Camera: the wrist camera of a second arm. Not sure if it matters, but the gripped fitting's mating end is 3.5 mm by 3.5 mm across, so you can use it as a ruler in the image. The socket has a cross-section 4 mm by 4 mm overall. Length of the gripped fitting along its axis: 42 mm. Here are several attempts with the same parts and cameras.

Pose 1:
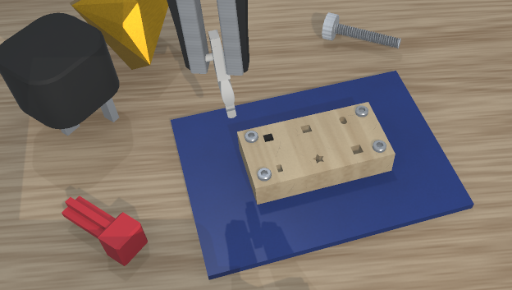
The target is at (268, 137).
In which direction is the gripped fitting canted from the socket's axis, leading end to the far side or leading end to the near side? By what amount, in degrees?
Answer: 0.6° to the far side
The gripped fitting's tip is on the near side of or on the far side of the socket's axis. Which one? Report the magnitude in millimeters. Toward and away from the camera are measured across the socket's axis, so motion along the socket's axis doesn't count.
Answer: 8.8 mm to the near side
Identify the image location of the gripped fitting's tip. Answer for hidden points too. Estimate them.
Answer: (232, 116)

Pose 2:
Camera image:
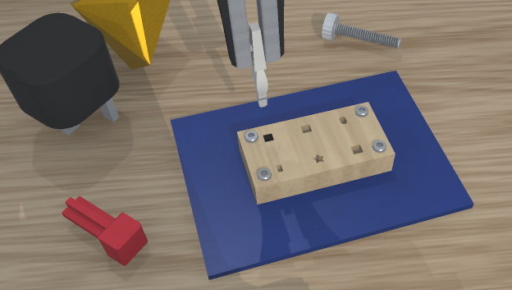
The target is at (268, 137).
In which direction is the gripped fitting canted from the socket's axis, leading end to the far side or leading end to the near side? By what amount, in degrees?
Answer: 0.8° to the far side
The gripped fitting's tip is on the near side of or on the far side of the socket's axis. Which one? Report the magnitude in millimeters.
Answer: 2.5 mm to the far side
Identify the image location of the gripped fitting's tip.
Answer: (262, 105)

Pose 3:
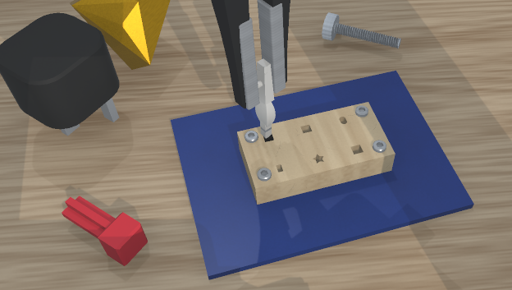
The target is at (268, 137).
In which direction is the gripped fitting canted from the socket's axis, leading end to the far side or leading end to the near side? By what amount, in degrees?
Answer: 2.6° to the near side
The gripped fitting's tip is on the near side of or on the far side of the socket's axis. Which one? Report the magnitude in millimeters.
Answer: 0.4 mm to the far side
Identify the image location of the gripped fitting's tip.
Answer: (266, 136)

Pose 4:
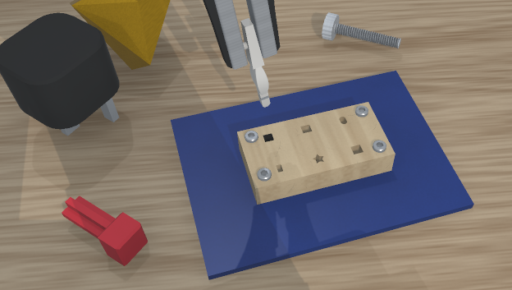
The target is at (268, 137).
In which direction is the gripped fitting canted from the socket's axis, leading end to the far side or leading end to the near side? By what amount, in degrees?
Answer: 2.3° to the near side
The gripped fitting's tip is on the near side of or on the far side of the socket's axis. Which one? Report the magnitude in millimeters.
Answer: 0.0 mm
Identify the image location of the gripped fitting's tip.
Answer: (265, 105)

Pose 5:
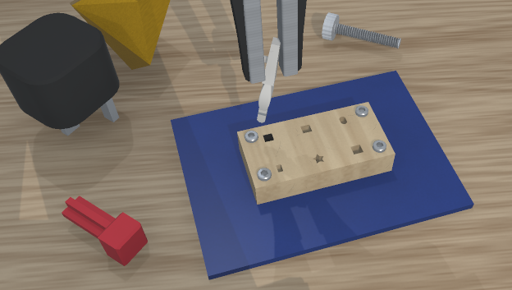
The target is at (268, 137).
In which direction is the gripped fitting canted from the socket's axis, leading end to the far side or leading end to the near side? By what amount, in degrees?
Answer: 3.2° to the near side
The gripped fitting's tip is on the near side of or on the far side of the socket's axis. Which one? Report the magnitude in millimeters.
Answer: 0.7 mm to the near side
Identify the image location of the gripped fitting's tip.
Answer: (260, 121)
